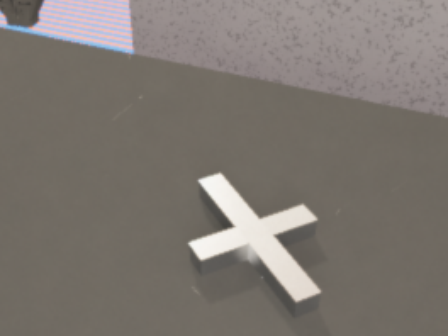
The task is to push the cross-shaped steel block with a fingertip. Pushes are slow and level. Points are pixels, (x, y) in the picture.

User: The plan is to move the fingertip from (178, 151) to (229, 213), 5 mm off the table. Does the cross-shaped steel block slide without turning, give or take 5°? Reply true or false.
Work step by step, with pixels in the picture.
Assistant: In the picture, it goes mostly down.
The center of mass is at (253, 239).
The push's line passes through the center of mass.
Pushing down, through the center of mass, slides it with almost no turn.
Answer: true
